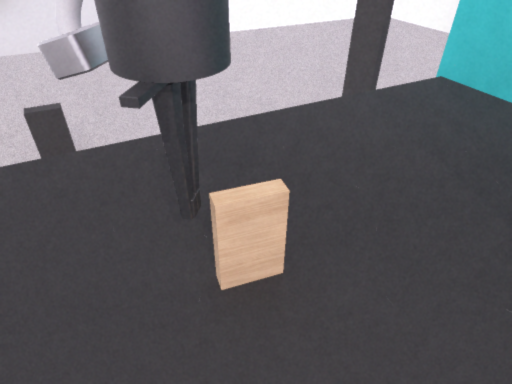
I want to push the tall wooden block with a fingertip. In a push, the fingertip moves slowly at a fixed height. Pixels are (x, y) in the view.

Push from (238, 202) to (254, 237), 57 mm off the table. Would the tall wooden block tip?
Yes.
